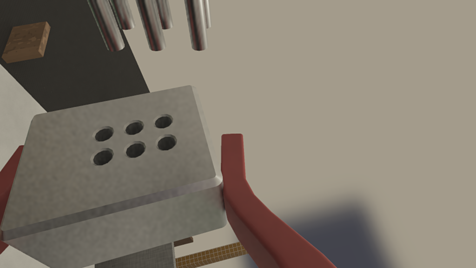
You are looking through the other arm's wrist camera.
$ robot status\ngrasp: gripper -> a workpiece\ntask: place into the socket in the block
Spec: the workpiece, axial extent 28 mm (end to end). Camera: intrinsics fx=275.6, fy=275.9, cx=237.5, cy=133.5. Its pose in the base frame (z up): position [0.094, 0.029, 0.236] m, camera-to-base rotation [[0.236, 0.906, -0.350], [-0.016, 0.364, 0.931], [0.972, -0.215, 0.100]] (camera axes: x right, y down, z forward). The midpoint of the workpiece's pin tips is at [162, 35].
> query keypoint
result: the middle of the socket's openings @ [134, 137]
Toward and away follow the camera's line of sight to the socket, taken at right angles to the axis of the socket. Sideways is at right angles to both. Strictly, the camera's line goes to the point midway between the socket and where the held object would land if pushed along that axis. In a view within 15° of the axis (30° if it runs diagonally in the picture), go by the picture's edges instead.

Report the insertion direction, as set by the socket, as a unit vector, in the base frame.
[0.34, 0.94, -0.05]
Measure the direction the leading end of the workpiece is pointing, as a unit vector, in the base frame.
[0.34, 0.94, -0.05]
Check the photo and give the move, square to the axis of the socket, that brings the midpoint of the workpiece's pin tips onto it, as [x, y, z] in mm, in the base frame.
[0.0, -0.7, -13.4]
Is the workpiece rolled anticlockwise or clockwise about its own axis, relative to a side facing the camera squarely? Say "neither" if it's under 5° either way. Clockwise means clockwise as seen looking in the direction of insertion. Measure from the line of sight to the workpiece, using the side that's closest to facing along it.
Clockwise
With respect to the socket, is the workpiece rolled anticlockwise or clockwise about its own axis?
Clockwise
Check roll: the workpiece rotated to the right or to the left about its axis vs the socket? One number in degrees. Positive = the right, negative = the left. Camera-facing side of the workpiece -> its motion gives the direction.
-17.0
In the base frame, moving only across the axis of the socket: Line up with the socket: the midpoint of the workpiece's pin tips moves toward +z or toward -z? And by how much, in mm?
-z, 13.4 mm
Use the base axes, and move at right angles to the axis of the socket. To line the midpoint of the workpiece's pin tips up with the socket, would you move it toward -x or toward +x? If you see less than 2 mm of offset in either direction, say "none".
none
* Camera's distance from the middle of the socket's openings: 7.8 cm
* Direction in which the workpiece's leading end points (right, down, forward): [0.02, 0.66, 0.75]
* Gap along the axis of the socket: 27.1 mm
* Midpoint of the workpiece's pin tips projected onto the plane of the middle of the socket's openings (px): [184, 128]
